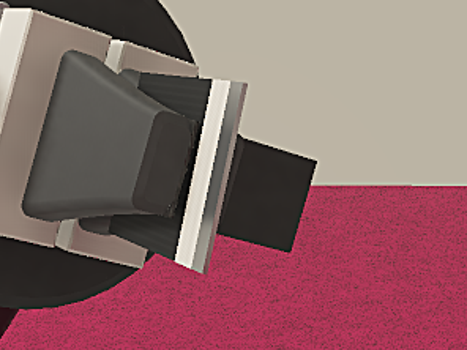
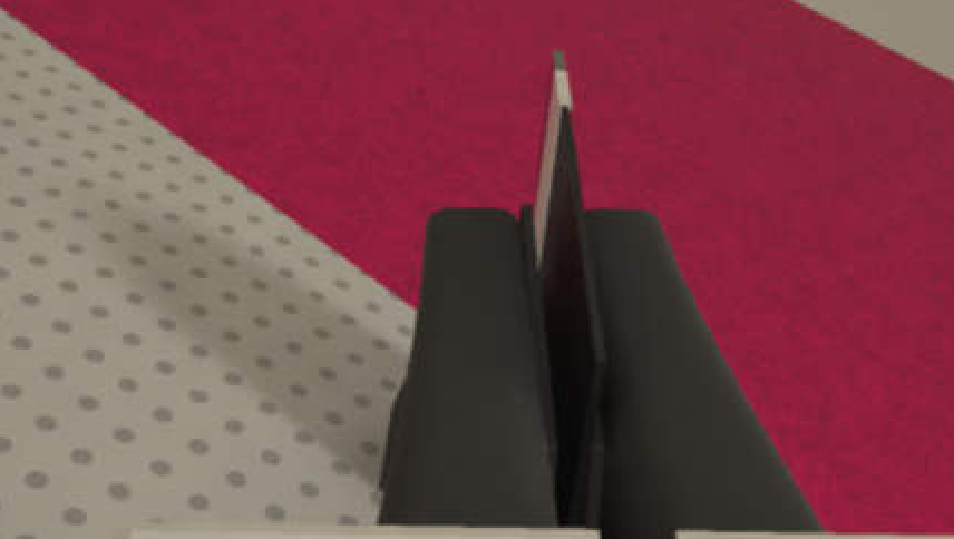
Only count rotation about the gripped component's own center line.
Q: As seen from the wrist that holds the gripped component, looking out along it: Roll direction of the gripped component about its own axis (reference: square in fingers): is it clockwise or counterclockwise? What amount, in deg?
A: clockwise, 4 degrees
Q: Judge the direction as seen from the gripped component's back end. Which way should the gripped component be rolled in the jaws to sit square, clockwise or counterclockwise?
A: counterclockwise
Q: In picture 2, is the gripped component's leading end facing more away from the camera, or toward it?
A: away
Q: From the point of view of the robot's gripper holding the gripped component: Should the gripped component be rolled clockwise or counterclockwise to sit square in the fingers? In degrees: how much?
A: counterclockwise, 4 degrees
